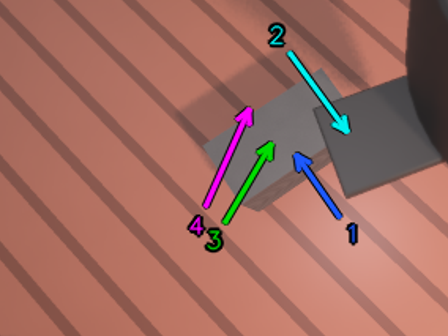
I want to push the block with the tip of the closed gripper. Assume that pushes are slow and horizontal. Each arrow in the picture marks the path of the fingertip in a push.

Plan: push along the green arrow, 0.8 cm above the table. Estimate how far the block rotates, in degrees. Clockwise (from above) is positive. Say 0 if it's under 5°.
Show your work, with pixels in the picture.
The push goes from (225, 222) to (270, 144).
In the picture, it goes mostly up.
The center of mass is at (289, 142). Projected to the push's height, it's at (292, 146).
The push's line passes left of the center of mass.
Pushing up, left of the center of mass, turns it clockwise.
Answer: 19
